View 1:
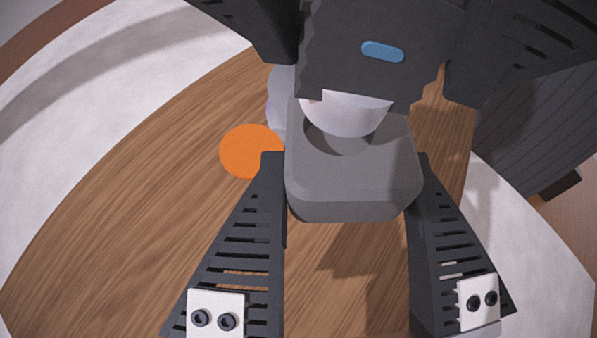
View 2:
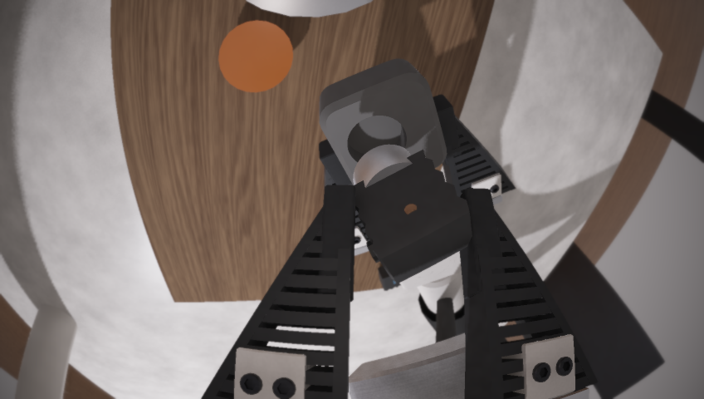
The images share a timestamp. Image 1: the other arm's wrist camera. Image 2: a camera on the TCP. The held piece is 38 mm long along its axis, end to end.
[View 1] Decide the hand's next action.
Swing the held piece's tail end 10° to the left, pivoting on its tip. Move the held piece 0.7 mm to the right and 3.8 mm away from the viewer. Then slide it straight in.
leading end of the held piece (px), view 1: [340, 104]
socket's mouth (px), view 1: [339, 125]
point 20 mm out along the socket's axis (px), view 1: [347, 77]
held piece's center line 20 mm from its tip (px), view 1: [366, 46]
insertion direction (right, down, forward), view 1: [0.01, 0.49, 0.87]
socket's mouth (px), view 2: [377, 142]
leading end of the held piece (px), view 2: [383, 171]
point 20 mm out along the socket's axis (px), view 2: [387, 173]
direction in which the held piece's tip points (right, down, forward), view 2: [-0.28, -0.64, 0.72]
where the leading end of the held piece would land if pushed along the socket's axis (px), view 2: [377, 151]
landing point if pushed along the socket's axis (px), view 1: [335, 134]
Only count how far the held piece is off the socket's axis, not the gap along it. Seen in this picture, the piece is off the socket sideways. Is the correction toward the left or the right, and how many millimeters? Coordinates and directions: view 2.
Toward the right, 1.1 mm
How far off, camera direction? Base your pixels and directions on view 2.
3.7 mm too far from the camera.
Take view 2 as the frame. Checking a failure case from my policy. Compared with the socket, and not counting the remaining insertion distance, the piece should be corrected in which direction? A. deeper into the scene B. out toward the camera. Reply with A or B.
B
